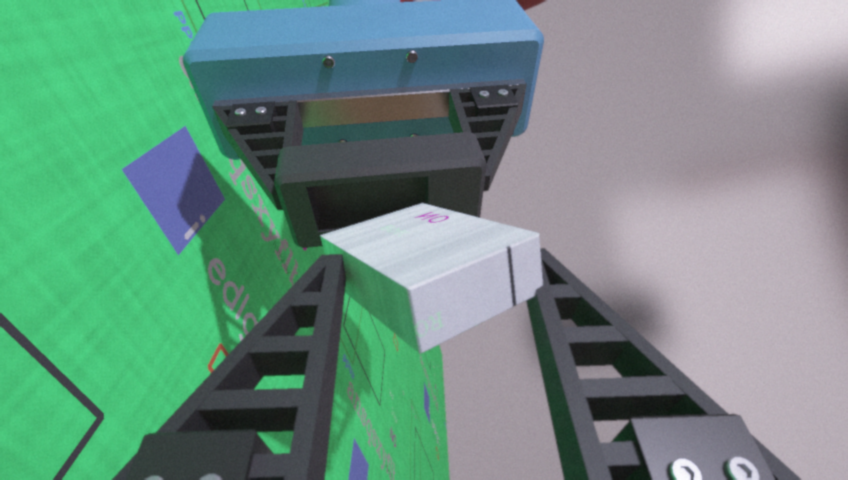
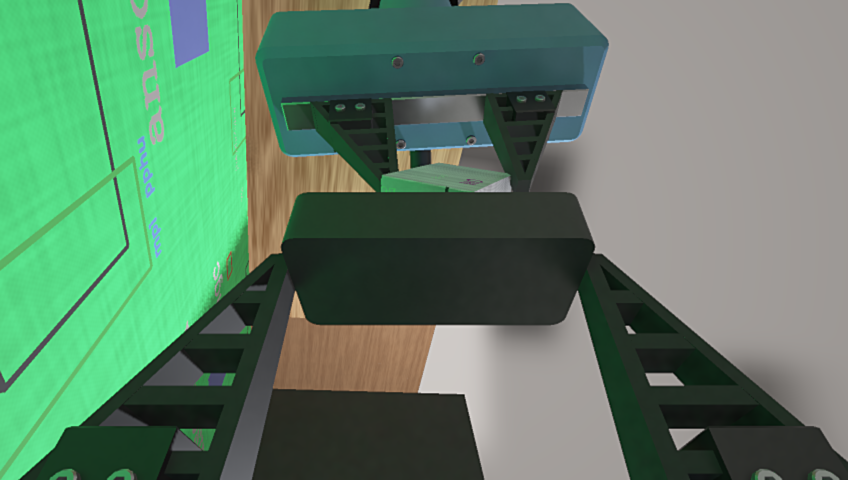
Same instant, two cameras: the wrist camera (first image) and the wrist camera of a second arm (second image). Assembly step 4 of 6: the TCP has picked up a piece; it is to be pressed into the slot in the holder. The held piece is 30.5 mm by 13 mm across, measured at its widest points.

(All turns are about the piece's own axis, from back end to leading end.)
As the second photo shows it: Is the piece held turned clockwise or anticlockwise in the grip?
Clockwise

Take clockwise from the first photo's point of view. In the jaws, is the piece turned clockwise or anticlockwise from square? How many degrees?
Anticlockwise, 9°
